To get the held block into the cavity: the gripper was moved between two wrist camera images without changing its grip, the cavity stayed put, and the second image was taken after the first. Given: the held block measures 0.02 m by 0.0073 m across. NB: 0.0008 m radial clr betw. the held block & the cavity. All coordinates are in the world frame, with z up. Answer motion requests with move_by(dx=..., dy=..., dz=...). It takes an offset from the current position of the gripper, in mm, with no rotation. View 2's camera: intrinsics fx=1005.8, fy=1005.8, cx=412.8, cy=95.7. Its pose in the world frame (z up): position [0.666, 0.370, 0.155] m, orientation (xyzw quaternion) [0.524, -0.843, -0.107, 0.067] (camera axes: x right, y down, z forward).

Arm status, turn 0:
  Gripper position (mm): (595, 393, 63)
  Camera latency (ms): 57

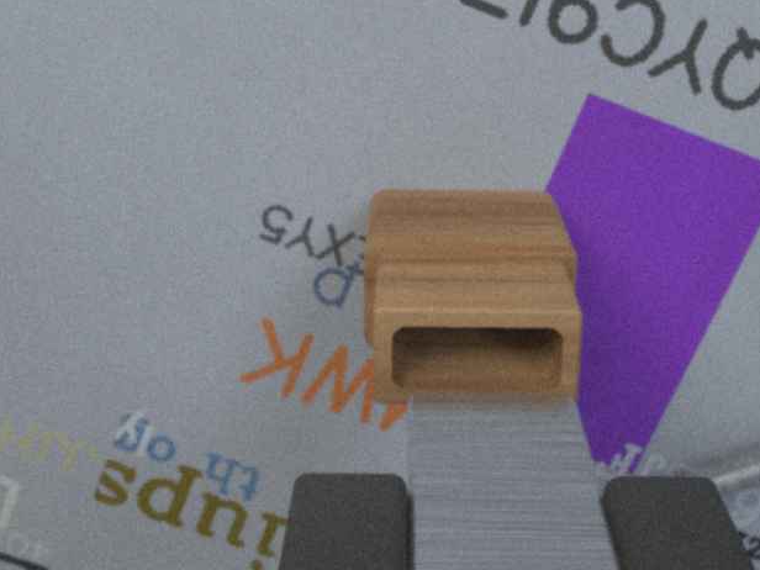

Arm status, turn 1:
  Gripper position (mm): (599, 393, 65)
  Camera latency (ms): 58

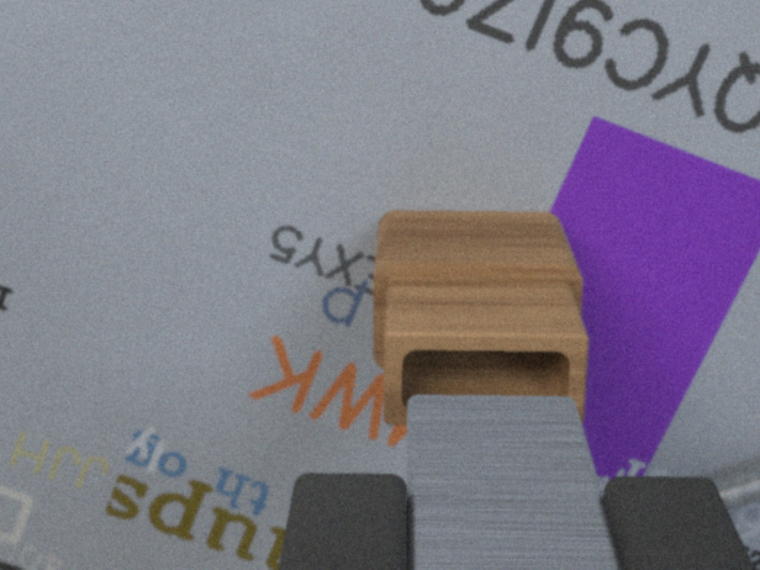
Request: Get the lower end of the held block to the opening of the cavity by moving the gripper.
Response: move_by(dx=0, dy=0, dz=-10)
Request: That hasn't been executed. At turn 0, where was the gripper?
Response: (595, 393, 63)
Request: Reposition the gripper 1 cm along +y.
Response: move_by(dx=0, dy=10, dz=0)
